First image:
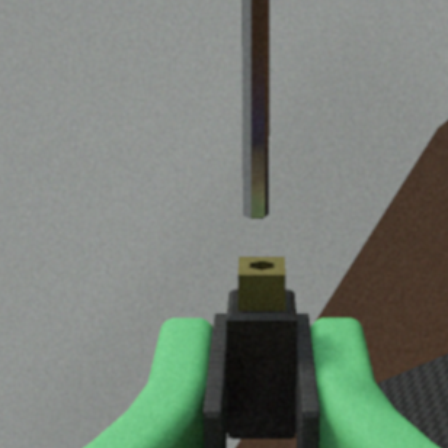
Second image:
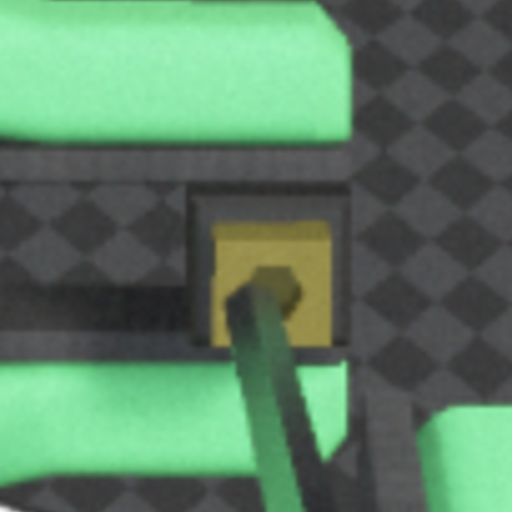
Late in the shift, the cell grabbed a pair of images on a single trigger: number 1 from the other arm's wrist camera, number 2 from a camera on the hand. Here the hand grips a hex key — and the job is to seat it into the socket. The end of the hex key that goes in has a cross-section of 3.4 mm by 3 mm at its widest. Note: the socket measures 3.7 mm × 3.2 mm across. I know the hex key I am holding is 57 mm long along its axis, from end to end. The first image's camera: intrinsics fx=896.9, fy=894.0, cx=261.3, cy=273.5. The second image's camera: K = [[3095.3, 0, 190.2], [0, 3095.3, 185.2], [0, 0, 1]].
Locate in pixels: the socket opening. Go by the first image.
(261, 265)

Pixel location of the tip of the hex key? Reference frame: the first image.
(255, 216)

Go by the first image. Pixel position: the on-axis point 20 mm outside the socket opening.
(261, 114)

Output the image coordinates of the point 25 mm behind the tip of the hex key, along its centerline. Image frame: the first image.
(255, 13)

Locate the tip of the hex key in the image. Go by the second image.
(251, 310)

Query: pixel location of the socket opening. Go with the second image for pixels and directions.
(272, 293)

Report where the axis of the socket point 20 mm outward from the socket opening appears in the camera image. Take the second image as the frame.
(286, 383)

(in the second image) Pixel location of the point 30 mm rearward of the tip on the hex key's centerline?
(289, 465)

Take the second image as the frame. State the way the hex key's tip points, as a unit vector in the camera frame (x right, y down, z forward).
[-0.04, -0.20, 0.98]

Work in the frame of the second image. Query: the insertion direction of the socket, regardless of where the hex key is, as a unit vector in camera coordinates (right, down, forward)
[-0.01, -0.19, 0.98]

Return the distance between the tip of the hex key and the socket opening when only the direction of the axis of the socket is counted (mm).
7.2 mm

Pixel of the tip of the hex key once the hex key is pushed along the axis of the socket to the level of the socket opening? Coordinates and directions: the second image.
(247, 280)

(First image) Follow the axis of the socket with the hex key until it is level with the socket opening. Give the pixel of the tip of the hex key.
(256, 269)

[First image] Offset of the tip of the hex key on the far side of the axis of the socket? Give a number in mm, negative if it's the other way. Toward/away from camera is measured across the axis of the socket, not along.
-1.4

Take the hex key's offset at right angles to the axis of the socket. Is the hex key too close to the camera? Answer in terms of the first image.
Yes.

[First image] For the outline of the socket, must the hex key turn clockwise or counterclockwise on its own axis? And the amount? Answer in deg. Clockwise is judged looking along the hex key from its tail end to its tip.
counterclockwise, 20°

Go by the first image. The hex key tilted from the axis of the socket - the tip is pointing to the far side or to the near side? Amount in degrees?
near side, 2°

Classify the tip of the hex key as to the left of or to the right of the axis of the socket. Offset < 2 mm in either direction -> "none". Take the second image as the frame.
none

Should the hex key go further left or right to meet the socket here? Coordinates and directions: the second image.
right

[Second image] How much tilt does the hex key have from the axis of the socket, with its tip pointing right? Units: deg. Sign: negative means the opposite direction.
-2
